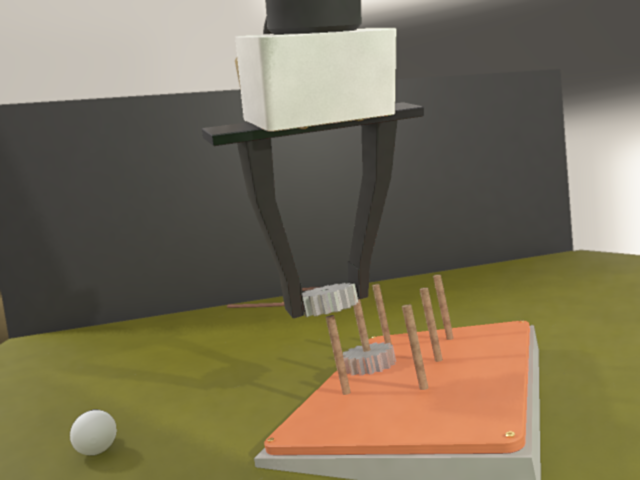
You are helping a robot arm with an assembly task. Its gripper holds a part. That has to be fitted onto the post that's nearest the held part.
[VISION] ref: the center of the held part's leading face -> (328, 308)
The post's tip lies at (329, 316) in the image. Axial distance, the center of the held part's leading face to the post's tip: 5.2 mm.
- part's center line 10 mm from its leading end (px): (325, 293)
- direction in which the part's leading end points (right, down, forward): [0.21, 0.98, 0.04]
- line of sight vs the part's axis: 81°
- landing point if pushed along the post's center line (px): (330, 315)
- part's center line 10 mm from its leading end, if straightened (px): (325, 293)
